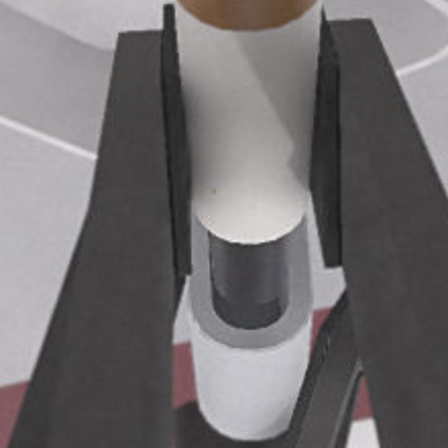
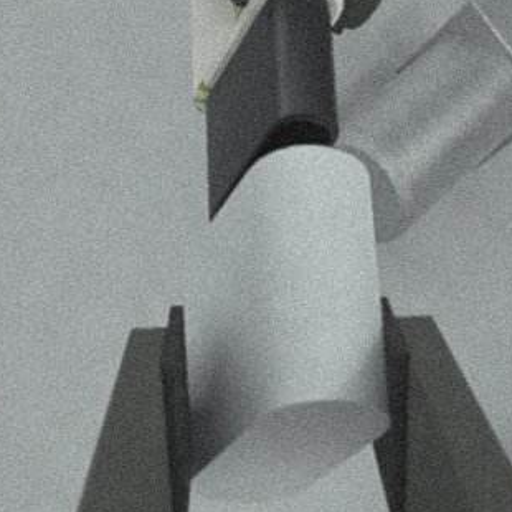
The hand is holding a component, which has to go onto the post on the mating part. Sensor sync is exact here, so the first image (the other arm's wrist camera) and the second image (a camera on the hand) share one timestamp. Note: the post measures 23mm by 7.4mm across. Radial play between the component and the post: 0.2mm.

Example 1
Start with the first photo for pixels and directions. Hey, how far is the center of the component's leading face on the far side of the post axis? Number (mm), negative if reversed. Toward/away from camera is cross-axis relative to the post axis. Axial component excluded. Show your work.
The first photo: leading end at [245, 224], post at [246, 199]
The second photo: leading end at [271, 223], post at [270, 178]
Let g be the gap along the axis, d the offset away from the first photo's camera, and s the offset to the right in the first photo
s ≈ -0.1 mm
In the first photo it looks 2.6 mm out along the axis: 0.47 g - 0.89 d = 2.6
In the second photo it looks 4.7 mm out along the axis: 0.82 g + 0.52 d + 0.24 s = 4.7
Solving: g = 5.7 mm, d = 0.1 mm
Final answer: 0.1
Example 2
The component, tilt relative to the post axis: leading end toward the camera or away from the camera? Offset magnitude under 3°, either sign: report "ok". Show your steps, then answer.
Leading end at [245, 224]
20 mm back along its center line: [247, 302]
If it were straight, that would be at [247, 302]
The difference has a component of 0.9 px toward the camera
At about 7.94 px/mm, that's 0.9 / 7.94 = 0.1 mm
Its tail end leans asin(0.1 / 20) = 0° that way
Final answer: ok
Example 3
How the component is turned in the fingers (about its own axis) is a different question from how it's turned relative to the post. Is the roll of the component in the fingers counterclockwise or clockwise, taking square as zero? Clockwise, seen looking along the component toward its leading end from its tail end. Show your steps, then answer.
Across its leading end, its midline runs from [184, 227] to [307, 221]
Square in the fingers, that would run from [189, 204] to [303, 245]
So it's rolled about 25° clockwise
Final answer: clockwise
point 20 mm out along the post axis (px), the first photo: [247, 282]
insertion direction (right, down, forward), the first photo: [-0.05, -0.48, -0.88]
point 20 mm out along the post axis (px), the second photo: [278, 342]
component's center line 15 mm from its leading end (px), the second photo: [278, 348]
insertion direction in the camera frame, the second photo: [-0.03, -0.94, 0.34]
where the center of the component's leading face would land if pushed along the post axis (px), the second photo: [269, 178]
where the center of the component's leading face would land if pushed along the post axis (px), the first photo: [245, 198]
